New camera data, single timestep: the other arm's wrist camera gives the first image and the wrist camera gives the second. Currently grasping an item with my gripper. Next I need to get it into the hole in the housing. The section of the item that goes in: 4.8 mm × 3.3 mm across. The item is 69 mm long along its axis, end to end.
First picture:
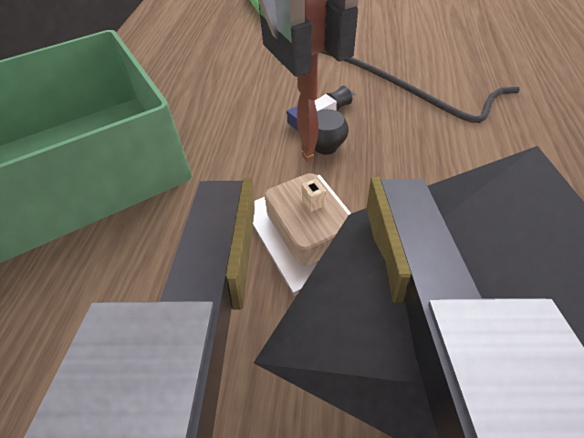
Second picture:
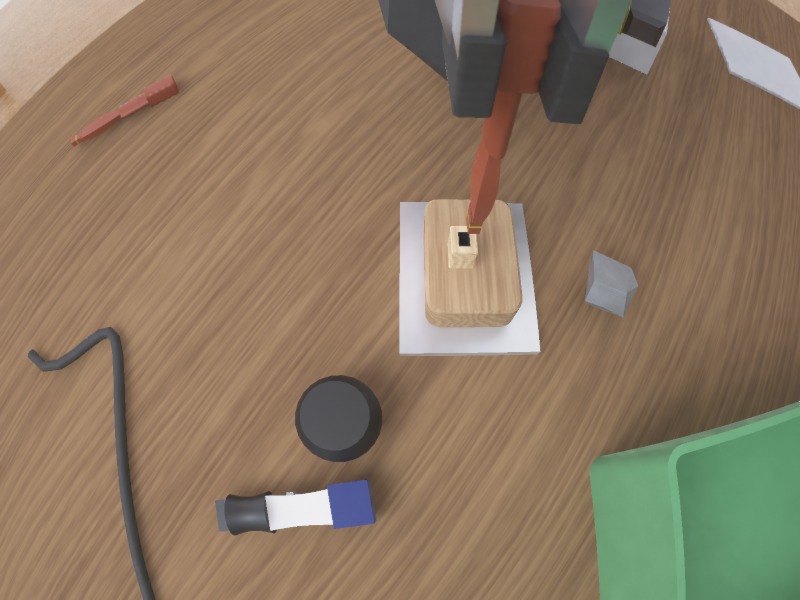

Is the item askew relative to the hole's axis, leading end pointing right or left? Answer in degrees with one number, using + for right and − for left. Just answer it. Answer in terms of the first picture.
-0.1
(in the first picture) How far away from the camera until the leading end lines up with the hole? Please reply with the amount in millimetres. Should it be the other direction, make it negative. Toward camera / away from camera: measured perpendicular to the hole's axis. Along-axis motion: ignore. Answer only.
-3.7
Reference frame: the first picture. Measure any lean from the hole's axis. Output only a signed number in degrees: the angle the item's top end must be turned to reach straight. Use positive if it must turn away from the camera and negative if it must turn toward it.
2.0
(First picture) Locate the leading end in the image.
(307, 158)
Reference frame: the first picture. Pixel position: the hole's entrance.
(313, 187)
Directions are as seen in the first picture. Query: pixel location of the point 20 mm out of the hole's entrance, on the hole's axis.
(313, 155)
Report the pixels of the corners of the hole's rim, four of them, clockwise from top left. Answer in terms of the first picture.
(307, 185), (314, 182), (319, 189), (312, 192)
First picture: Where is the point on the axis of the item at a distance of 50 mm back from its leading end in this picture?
(306, 51)
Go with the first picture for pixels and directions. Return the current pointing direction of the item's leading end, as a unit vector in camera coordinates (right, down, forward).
[0.04, 0.59, 0.81]
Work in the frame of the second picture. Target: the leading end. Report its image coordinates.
(472, 226)
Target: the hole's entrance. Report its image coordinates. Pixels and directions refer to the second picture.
(464, 239)
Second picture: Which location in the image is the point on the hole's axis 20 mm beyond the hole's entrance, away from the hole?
(472, 202)
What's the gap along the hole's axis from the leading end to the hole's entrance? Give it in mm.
14.8 mm
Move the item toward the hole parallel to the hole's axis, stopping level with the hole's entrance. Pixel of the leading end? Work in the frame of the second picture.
(466, 252)
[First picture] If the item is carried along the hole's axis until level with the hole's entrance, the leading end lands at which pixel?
(308, 181)
